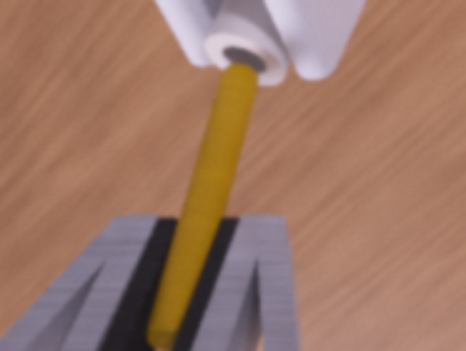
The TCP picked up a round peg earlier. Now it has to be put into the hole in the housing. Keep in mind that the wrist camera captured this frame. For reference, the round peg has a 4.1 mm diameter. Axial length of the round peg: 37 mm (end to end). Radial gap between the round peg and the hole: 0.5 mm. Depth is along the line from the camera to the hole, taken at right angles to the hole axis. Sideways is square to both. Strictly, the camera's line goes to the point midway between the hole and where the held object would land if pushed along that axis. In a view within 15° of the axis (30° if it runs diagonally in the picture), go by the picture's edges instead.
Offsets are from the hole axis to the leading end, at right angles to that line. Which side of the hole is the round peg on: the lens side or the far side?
the far side
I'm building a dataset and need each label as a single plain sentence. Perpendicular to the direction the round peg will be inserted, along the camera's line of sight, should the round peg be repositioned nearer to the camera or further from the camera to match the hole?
It should be repositioned nearer to the camera.
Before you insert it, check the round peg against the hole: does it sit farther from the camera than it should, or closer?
Farther
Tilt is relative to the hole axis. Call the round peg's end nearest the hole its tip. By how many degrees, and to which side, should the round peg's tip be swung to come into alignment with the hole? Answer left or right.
5 degrees, right
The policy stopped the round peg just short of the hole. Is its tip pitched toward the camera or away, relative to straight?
Its tip is pitched away from the camera.
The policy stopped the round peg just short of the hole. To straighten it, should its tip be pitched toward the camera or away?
Its tip should be pitched toward the camera.
